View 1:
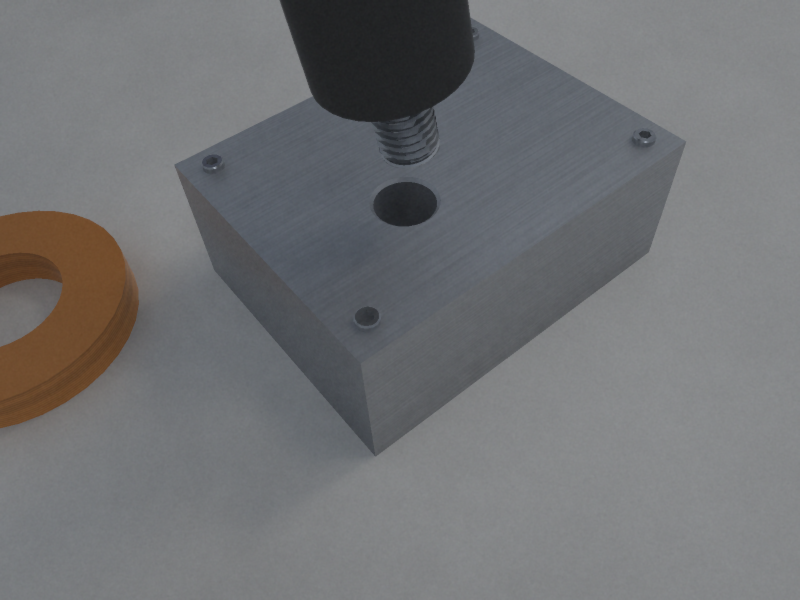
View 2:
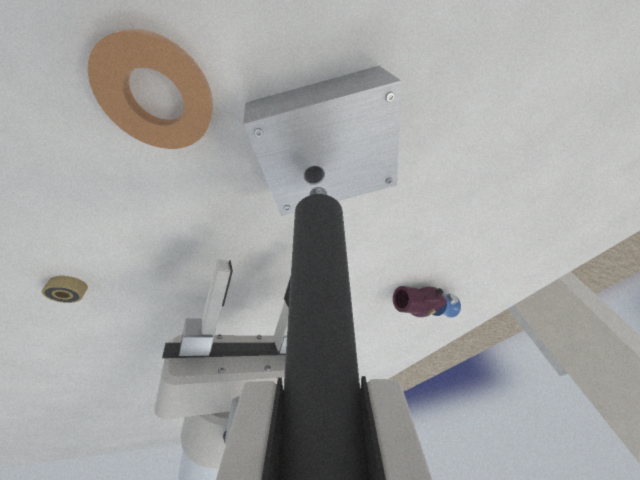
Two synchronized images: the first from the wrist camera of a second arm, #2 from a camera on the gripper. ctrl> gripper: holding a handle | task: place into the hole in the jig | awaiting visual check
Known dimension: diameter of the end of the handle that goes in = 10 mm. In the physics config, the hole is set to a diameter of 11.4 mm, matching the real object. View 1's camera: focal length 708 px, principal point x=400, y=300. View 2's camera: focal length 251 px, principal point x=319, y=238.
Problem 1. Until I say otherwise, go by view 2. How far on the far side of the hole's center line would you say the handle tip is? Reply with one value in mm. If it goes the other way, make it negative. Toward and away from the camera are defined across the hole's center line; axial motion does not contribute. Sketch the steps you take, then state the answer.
View 2: tip at x=318, y=194, hole at x=314, y=175
View 1: tip at x=410, y=148, hole at x=404, y=200
Let g be the gap along the axis, d the offset away from view 2's camera, and s the offset to the right in view 2
s ≈ -0.6 mm
In view 2 it looks 9.9 mm out along the axis: 0.54 g + 0.84 d = 9.9
In view 1 it looks 8.3 mm out along the axis: 0.73 g - 0.53 d + 0.43 s = 8.3
Solving: g = 13.8 mm, d = 2.9 mm
Answer: 2.9
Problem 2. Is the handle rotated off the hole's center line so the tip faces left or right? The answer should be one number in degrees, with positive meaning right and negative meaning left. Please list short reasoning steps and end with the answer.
Tip at x=318, y=194
50 mm back along its center line: x=319, y=267
If it were straight, that would be at x=339, y=266
The difference has a component of 19.1 px left
At about 2.48 px/mm, that's 19.1 / 2.48 = 7.7 mm
Its tail end leans asin(7.7 / 50) = 9° that way, so its tip points right
Answer: 9
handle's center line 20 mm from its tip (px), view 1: x=385, y=41
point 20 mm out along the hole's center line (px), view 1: x=399, y=106
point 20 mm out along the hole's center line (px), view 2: x=320, y=196
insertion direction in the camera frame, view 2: [-0.17, -0.70, 0.69]
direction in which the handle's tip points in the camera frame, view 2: [-0.01, -0.71, 0.70]
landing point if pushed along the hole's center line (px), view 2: x=314, y=180
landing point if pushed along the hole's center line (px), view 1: x=412, y=210
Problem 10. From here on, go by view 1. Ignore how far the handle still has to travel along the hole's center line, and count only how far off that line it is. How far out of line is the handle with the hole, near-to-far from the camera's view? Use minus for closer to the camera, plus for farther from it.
-2.6 mm
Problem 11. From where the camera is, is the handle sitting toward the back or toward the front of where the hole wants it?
front
